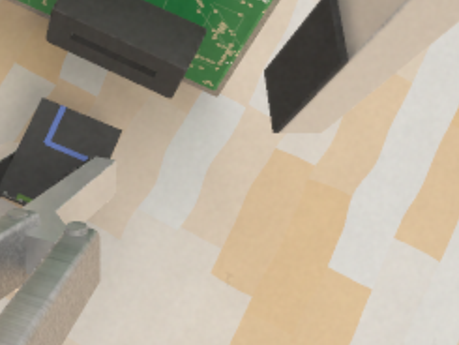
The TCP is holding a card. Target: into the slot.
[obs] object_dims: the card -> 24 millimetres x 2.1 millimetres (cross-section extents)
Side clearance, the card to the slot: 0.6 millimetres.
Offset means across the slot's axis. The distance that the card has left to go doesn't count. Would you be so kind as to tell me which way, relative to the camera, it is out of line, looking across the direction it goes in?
Away from the camera

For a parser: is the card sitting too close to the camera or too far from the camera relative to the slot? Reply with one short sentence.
It is too far from the camera.

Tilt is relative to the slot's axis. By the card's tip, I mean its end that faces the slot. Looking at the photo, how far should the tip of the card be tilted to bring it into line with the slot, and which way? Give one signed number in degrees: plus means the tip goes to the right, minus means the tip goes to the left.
3°

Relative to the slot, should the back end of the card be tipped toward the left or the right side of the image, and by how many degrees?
Toward the left side, 3 degrees

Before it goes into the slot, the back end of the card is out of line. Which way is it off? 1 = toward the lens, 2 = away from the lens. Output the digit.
1

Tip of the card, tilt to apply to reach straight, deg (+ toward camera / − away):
3°

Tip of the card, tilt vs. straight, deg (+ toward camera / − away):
-3°

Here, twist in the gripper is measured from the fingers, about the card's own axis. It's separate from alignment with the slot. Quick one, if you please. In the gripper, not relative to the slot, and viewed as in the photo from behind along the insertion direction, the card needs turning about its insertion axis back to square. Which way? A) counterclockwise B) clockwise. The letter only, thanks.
A
